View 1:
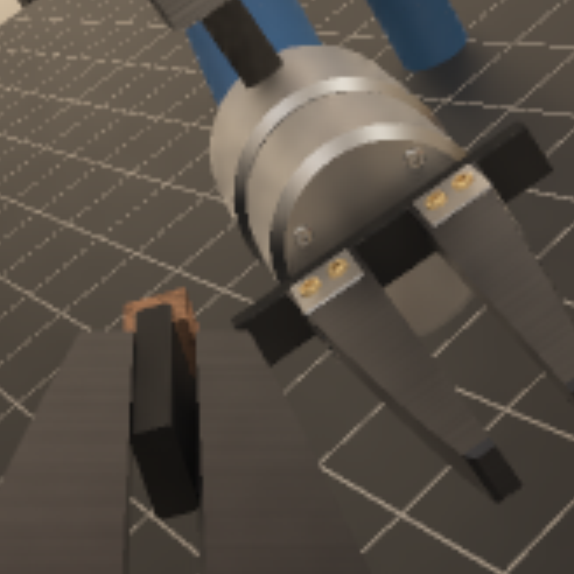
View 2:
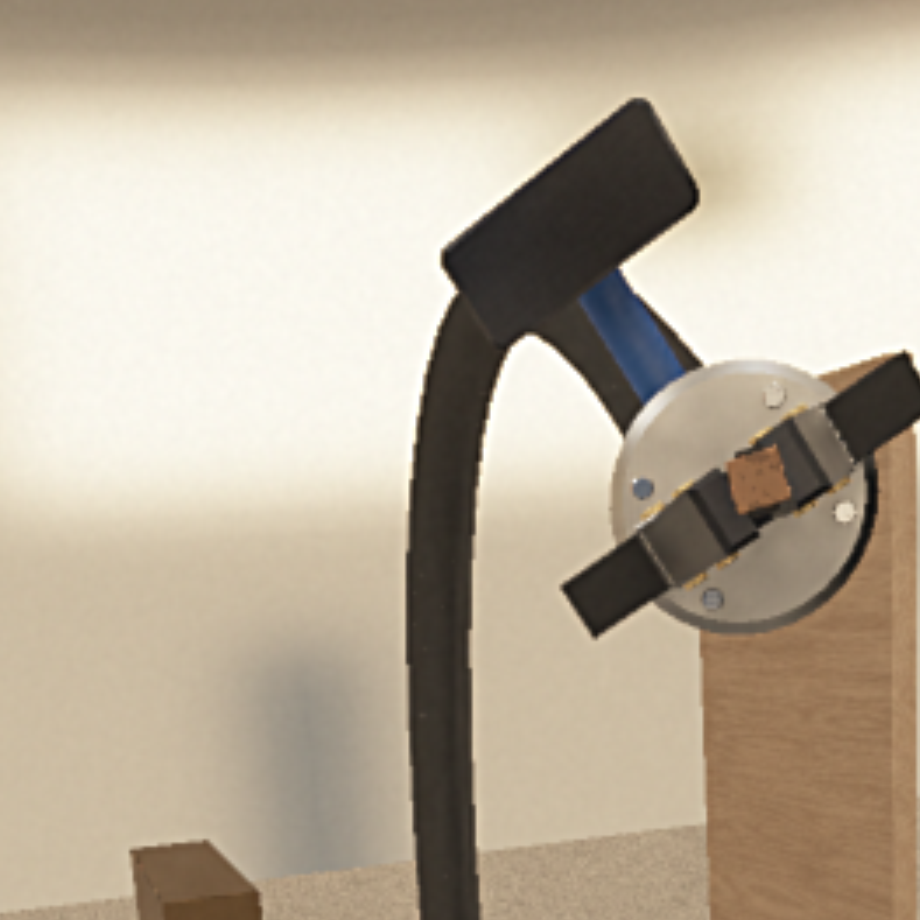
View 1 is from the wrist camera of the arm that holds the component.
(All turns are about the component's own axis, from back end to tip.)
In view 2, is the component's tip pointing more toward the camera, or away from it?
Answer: Toward
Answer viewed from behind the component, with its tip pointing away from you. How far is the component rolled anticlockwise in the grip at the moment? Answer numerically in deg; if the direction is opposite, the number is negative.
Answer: 17
